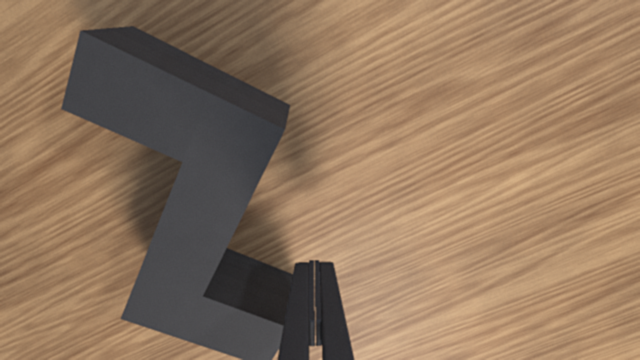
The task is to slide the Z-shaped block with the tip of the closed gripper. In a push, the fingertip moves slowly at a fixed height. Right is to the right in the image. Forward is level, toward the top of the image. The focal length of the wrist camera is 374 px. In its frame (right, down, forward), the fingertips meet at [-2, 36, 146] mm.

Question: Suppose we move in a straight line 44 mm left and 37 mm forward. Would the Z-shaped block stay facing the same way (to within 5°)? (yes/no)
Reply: no

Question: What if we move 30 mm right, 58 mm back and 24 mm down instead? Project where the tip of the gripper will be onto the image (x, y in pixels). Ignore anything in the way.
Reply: [373, 332]
